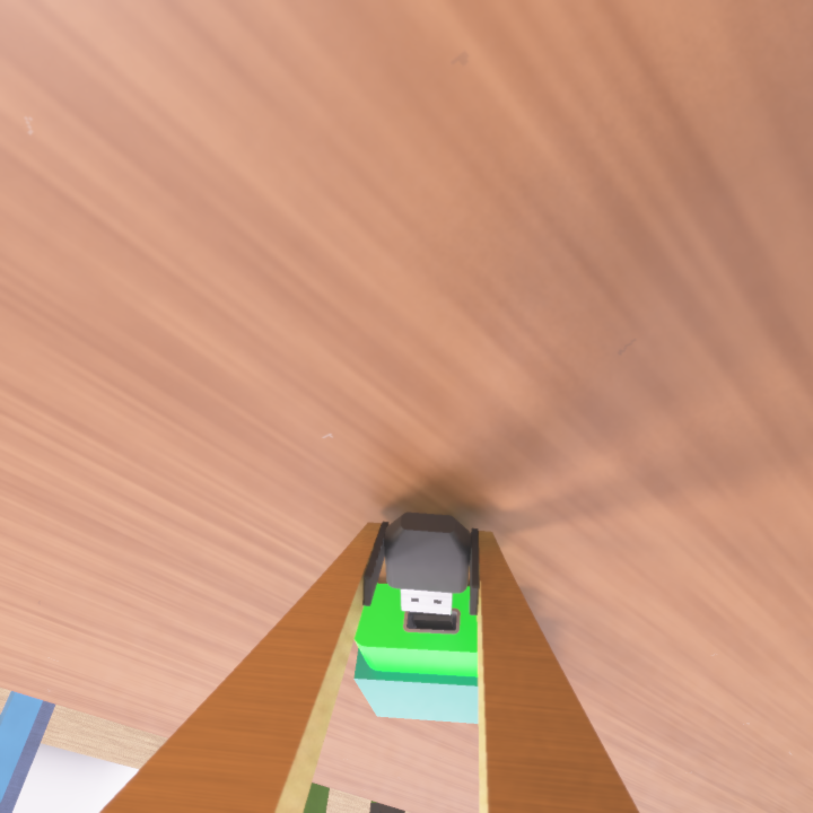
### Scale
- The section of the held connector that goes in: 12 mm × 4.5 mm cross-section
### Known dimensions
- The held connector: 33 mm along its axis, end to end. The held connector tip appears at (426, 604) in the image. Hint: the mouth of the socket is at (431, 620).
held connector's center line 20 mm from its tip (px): (427, 558)
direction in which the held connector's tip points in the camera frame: [0.01, 0.71, 0.70]
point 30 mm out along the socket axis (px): (415, 566)
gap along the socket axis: 9.5 mm
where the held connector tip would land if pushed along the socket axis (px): (431, 619)
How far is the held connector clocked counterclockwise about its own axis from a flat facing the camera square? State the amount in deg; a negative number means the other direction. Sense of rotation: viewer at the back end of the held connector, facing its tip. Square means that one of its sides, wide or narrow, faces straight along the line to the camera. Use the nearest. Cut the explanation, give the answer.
-4
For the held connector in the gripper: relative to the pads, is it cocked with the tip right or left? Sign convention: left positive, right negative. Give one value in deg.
0
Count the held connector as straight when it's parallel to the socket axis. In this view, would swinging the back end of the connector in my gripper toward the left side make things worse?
No
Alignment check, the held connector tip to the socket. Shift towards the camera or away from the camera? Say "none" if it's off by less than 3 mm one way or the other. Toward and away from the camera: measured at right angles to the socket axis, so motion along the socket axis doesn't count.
none
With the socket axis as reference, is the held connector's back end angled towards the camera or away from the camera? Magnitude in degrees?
4 deg away
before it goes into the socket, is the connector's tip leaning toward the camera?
yes
